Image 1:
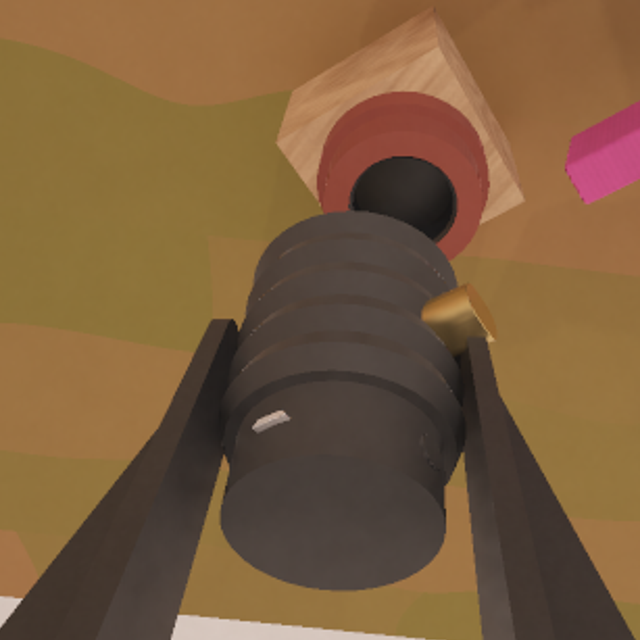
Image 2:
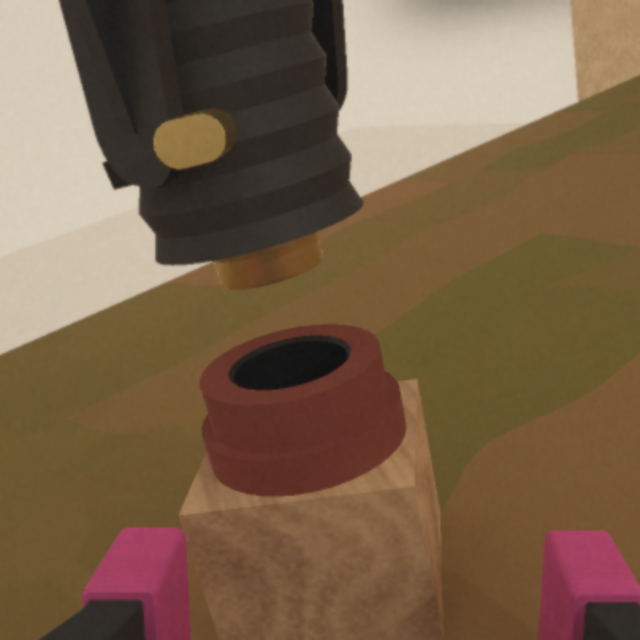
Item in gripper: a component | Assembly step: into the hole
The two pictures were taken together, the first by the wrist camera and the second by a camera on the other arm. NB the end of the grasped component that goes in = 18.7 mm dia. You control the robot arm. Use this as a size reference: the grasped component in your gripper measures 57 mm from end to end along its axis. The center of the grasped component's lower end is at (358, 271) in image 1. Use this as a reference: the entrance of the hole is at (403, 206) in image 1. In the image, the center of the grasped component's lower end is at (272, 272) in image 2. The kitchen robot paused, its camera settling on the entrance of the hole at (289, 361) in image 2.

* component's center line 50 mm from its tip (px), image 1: (337, 486)
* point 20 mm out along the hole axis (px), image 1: (403, 259)
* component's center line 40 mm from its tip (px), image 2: (201, 34)
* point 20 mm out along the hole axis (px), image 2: (262, 249)
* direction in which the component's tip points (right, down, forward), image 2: [0.24, 0.90, 0.36]
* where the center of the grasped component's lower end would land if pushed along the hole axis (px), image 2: (288, 337)
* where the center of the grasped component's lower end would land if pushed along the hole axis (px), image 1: (360, 238)
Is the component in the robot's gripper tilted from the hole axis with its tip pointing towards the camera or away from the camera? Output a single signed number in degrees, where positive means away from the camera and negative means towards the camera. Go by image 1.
-5
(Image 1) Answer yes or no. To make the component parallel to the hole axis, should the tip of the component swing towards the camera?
no
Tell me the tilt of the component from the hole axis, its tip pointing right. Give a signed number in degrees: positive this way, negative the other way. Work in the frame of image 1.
1
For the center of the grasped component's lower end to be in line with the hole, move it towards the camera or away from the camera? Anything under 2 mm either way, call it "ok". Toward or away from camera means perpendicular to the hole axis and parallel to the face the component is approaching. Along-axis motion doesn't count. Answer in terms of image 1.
towards
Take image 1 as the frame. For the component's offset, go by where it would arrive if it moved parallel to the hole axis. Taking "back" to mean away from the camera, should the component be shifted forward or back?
forward
